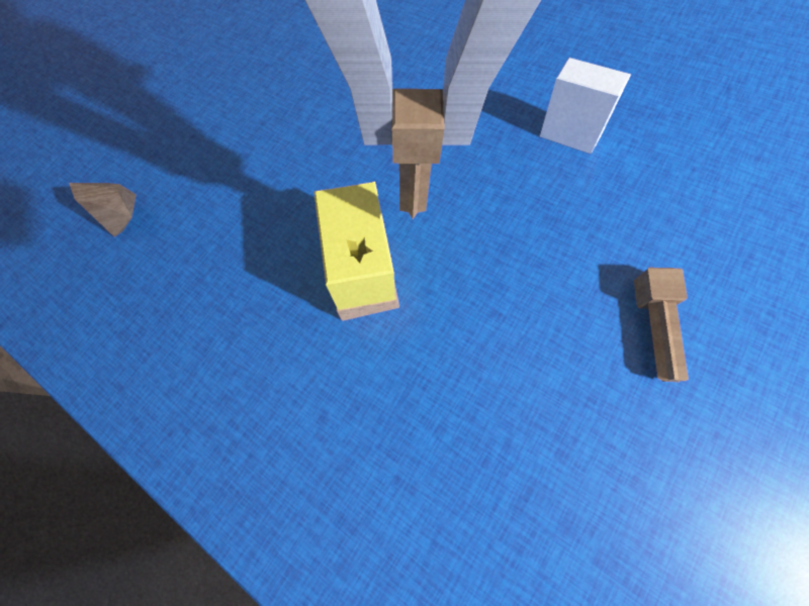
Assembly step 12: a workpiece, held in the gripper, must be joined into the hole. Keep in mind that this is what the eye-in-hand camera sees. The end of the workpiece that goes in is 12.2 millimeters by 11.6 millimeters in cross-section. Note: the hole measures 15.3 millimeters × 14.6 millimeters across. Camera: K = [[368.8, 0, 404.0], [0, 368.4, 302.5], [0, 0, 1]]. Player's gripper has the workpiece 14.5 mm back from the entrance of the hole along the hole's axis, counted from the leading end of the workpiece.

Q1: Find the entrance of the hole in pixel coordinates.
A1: (357, 249)
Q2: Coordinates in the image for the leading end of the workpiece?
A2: (412, 207)
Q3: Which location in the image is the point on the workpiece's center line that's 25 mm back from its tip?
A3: (414, 172)
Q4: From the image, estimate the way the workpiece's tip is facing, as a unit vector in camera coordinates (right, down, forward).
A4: [-0.01, 0.32, 0.95]
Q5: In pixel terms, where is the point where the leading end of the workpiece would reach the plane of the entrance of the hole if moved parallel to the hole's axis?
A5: (411, 225)
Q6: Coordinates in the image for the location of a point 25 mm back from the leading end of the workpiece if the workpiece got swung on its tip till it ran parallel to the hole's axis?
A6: (414, 170)
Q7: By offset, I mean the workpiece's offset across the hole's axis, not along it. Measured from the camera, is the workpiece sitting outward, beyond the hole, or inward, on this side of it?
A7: Outward
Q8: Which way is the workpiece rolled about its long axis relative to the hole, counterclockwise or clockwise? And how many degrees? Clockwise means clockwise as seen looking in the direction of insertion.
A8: 11° clockwise
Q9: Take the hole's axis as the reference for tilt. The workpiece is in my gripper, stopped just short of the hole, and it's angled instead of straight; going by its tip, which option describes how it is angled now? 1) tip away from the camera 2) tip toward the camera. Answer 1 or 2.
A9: 1
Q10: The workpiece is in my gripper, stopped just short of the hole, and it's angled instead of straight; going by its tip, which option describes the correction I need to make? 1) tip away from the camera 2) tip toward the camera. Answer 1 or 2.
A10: 2
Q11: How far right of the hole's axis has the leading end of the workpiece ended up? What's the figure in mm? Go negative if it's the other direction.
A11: 27.8
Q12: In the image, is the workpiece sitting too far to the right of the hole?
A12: Yes
